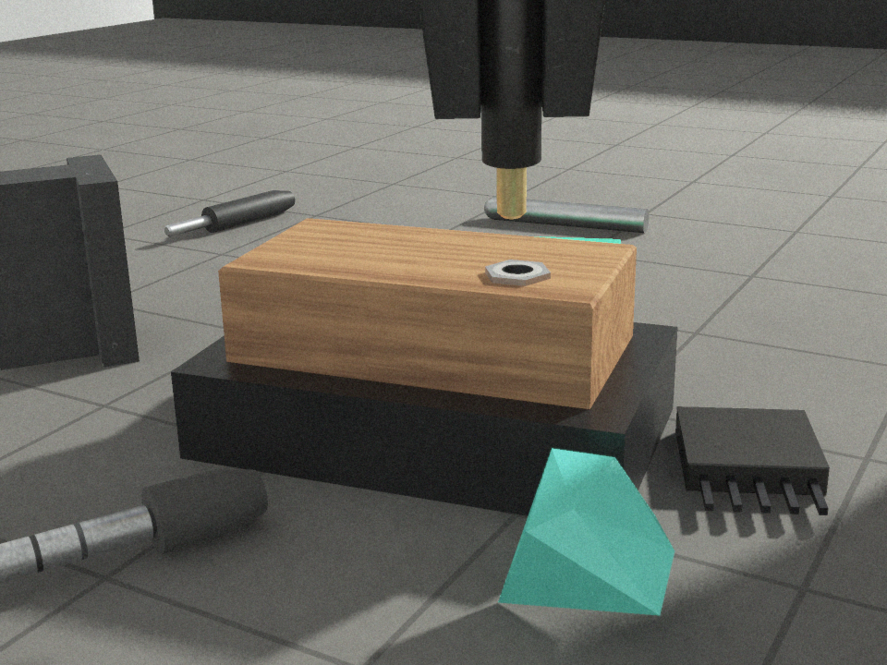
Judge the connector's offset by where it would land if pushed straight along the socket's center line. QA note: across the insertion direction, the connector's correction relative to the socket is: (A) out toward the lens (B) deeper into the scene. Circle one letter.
B

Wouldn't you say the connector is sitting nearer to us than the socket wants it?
Yes

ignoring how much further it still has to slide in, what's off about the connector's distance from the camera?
it's too close

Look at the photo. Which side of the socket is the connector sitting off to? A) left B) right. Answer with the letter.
A

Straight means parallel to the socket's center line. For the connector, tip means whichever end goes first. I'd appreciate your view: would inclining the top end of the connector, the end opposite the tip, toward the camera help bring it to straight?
No

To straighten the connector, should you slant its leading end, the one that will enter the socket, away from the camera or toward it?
toward
